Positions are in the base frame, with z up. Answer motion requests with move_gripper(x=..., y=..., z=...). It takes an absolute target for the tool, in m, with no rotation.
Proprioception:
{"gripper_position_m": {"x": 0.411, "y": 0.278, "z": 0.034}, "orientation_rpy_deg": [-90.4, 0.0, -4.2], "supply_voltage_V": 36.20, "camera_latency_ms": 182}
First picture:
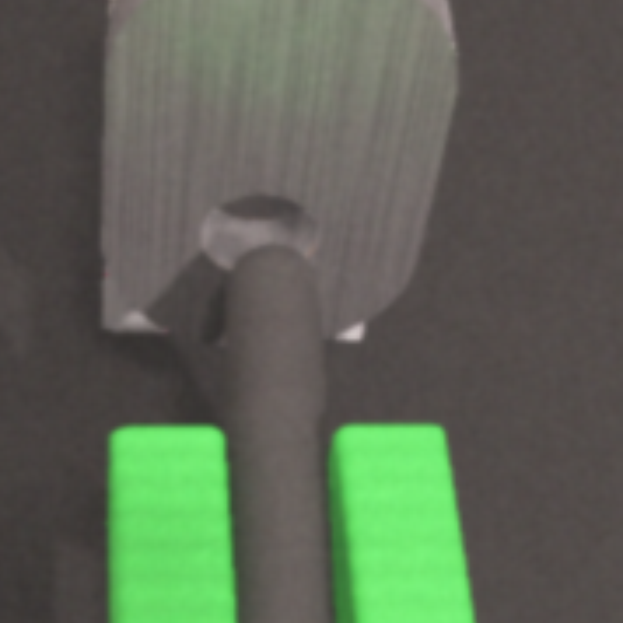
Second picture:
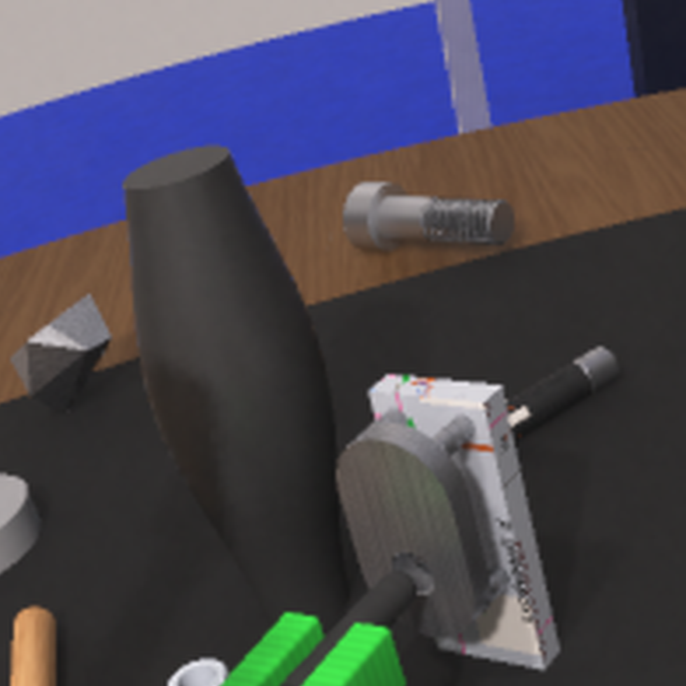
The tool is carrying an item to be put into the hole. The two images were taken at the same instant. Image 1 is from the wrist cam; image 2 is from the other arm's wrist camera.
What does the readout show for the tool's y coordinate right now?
0.278
